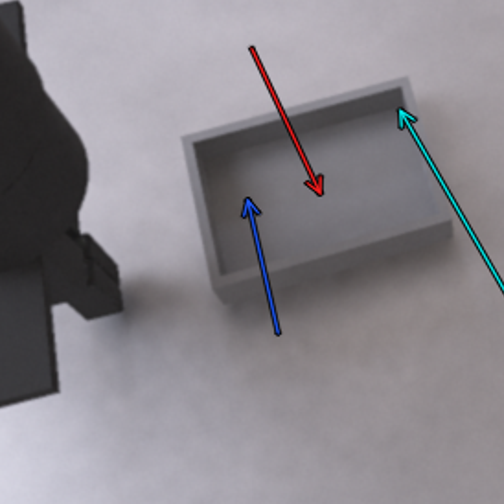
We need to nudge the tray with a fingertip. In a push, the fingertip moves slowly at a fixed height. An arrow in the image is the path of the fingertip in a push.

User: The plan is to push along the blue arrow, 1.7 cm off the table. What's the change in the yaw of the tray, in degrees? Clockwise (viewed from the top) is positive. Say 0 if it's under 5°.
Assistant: 34

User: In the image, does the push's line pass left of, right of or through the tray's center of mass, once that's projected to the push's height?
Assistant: Left of it

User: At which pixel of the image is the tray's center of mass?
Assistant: (319, 190)

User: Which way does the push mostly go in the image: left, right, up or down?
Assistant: up

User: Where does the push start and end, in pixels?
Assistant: From (278, 333) to (247, 200)
